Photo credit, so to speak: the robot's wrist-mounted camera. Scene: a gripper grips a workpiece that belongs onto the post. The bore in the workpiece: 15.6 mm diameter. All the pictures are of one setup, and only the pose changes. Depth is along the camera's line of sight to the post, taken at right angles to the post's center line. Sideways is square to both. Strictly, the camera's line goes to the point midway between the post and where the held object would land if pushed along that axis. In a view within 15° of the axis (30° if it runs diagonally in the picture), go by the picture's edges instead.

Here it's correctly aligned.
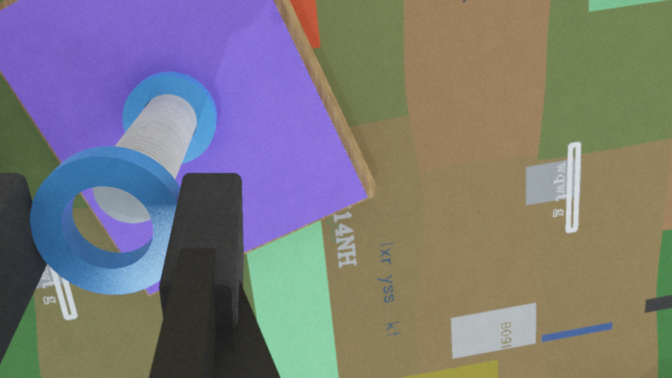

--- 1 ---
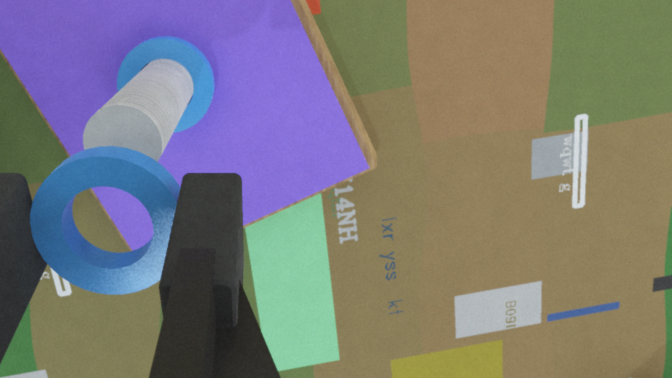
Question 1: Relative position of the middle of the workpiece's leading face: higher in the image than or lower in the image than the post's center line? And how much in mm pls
10.1 mm lower

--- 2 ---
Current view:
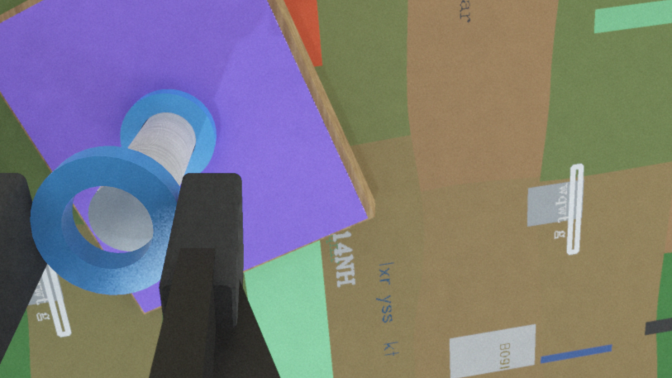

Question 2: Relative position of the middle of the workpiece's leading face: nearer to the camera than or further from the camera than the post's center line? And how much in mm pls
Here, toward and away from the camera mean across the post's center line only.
3.5 mm nearer

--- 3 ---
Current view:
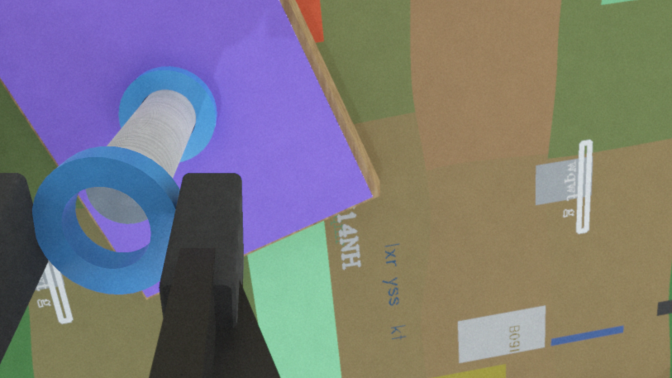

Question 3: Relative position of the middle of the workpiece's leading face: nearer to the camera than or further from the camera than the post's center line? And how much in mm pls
2.2 mm further

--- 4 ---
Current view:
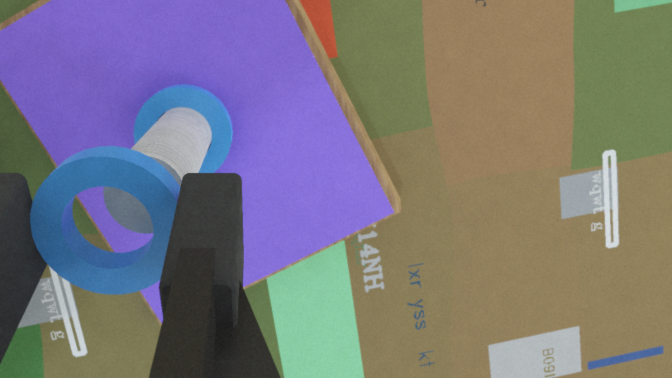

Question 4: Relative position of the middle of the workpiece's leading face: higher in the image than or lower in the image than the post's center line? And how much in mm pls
2.7 mm lower

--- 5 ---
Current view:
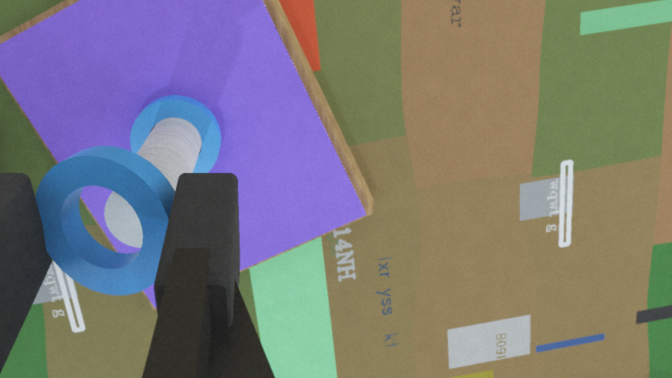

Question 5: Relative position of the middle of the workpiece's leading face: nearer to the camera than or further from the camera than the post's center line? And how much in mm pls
6.5 mm nearer

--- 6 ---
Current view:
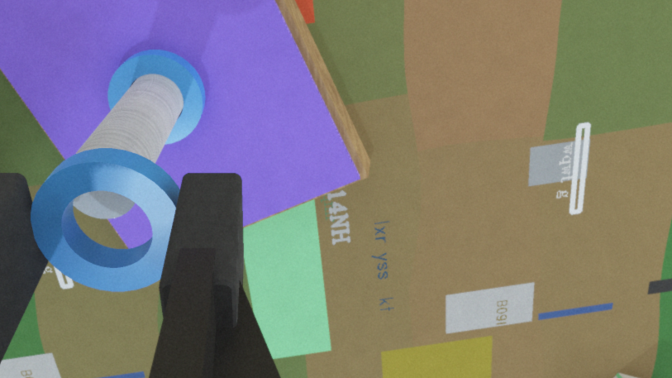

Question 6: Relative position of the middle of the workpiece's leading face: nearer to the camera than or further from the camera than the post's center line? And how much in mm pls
3.3 mm nearer

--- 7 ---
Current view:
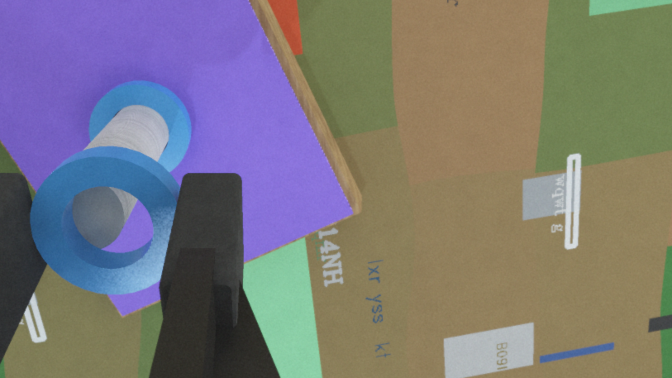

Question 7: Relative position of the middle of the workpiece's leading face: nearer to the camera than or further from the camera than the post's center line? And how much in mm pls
3.5 mm nearer
